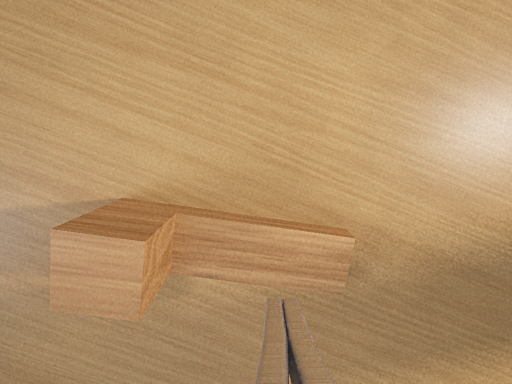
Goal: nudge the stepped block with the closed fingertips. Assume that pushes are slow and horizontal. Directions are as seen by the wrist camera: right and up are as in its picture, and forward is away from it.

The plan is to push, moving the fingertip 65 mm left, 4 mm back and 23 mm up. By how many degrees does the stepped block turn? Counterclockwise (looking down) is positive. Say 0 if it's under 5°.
0

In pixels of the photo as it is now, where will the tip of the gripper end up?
(127, 262)

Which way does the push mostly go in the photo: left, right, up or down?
left

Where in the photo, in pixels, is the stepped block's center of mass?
(191, 249)

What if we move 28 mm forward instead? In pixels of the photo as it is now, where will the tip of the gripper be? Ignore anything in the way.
(277, 291)
